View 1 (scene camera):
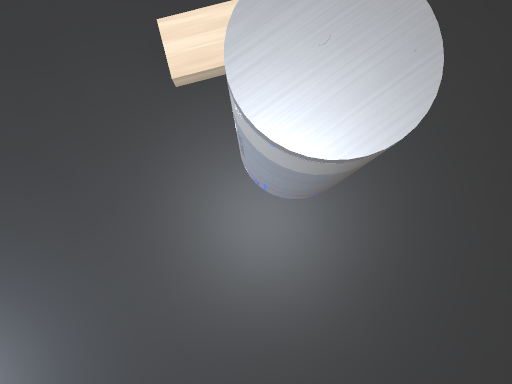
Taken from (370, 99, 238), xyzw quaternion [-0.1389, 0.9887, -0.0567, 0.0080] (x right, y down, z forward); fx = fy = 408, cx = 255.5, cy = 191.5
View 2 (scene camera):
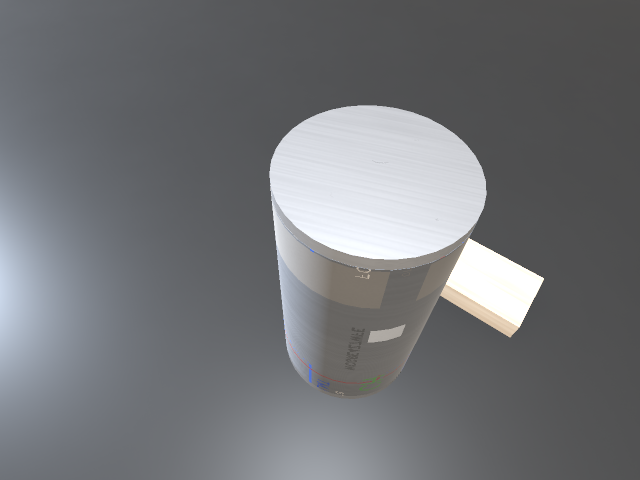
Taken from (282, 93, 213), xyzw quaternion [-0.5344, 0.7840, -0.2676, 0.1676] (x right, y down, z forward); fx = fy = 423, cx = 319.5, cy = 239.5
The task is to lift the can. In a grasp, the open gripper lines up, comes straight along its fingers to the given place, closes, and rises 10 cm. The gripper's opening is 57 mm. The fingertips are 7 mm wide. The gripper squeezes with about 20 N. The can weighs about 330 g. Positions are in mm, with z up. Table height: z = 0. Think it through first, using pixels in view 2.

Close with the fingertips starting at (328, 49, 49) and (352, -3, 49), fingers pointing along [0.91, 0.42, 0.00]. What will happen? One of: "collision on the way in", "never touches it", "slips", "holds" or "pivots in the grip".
Open fingertips: (369, 369) and (448, 279)
Their height above the table: 49 mm
Way in: clear.
The fingers overlap it by 6 mm from their tips.
They meet a corner or a slope.
That's too steep for friction to hold.
Answer: slips
